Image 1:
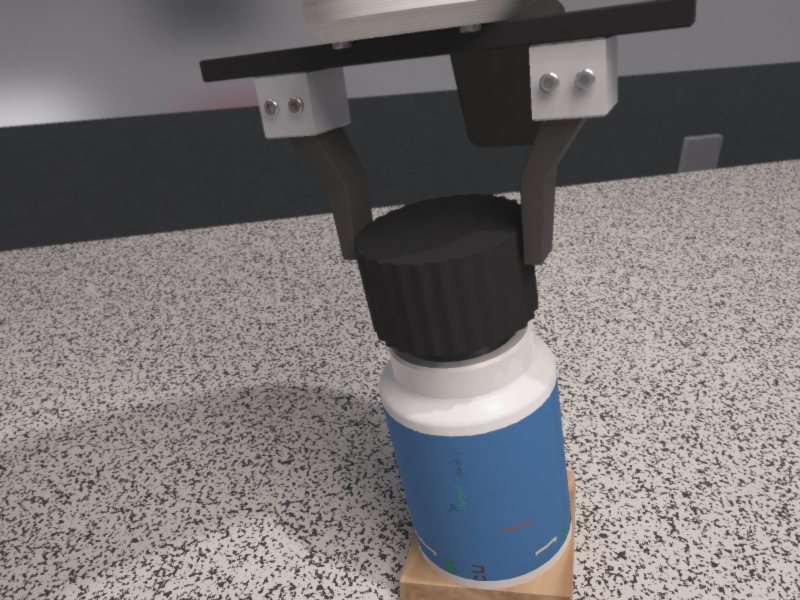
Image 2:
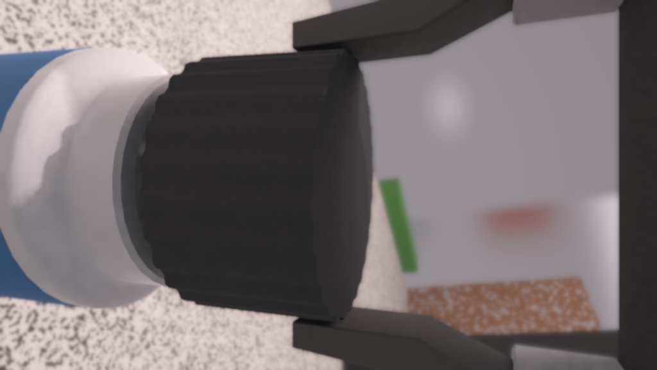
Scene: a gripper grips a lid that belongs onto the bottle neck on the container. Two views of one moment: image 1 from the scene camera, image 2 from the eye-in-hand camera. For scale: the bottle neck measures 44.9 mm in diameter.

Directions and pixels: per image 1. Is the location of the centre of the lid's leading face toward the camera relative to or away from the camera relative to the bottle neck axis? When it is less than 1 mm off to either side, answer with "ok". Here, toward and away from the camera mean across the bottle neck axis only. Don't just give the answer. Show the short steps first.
Image 1: leading end at (454, 310), bottle neck at (457, 328)
Image 2: leading end at (222, 181), bottle neck at (195, 180)
Let g be the gap along the axis, d the offset away from image 1's camera, and s the offset to the right in image 1
s ≈ 0.0 mm
In image 1 it looks 5.6 mm out along the axis: 0.86 g + 0.5 d = 5.6
In image 2 it looks 5.5 mm out along the axis: 0.84 g - 0.5 d - 0.22 s = 5.5
Solving: g = 6.5 mm, d = 0.0 mm
Answer: ok
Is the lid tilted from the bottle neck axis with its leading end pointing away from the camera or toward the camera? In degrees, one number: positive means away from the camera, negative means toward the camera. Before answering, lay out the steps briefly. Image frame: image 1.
If it were straight, the lid would be seen about 61° from end-on
It's seen about 61° from end-on
Its rear end leans 61 - 61 = 0°
Answer: 0
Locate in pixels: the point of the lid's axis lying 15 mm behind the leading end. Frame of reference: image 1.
(446, 266)
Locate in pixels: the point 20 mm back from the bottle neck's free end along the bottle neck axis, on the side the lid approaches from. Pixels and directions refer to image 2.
(281, 183)
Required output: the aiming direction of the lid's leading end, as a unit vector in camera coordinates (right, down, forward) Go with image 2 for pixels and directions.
[-0.96, -0.03, 0.27]
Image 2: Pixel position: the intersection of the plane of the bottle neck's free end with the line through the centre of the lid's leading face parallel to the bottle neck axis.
(195, 180)
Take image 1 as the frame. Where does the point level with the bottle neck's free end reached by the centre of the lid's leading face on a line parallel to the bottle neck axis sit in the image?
(457, 328)
